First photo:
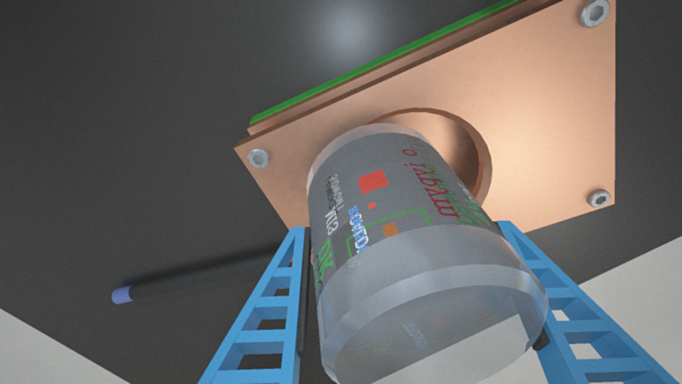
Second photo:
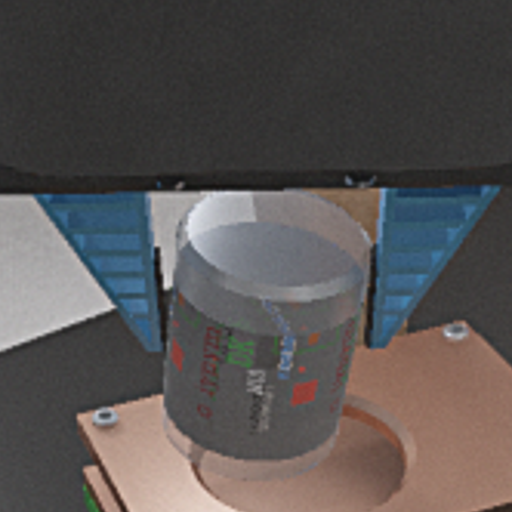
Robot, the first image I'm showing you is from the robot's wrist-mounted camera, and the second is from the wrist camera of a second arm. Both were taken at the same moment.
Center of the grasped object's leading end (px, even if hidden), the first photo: (373, 182)
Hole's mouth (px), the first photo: (409, 187)
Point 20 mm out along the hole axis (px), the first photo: (424, 226)
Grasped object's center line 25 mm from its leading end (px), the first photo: (396, 241)
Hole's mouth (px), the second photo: (302, 451)
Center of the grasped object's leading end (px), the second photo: (248, 427)
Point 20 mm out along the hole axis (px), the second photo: (303, 377)
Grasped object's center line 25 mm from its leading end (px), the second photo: (261, 339)
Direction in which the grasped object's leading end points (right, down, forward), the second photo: [-0.09, 0.69, 0.72]
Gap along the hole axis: 3.7 mm
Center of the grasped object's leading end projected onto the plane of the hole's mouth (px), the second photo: (248, 440)
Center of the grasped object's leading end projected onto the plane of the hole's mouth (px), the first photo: (372, 176)
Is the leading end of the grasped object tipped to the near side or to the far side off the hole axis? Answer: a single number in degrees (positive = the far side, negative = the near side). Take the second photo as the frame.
5
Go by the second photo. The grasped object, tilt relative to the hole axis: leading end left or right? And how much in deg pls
7 degrees left
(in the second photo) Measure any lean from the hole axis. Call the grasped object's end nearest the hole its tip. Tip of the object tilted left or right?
Left
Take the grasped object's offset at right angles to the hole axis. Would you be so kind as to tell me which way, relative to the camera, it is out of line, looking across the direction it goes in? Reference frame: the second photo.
Away from the camera
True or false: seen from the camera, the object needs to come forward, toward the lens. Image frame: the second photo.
True
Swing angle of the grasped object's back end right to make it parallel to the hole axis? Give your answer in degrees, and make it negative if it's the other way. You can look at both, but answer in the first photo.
-5
